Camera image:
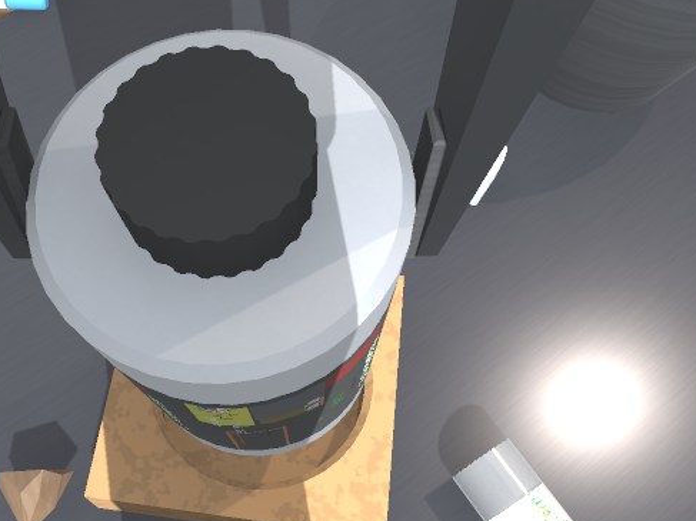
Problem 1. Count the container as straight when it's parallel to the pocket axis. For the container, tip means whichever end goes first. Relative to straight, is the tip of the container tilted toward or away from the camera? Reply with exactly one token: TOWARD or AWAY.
AWAY

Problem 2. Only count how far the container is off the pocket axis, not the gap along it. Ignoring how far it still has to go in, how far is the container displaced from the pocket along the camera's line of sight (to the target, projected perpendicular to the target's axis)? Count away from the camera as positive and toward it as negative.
+1.4 mm

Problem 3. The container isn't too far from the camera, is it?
Yes, it is.

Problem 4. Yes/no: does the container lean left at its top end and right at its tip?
yes

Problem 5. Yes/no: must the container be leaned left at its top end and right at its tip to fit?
no

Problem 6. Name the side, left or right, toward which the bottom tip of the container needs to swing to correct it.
left

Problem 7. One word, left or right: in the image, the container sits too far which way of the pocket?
left

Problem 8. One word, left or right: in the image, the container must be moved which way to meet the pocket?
right
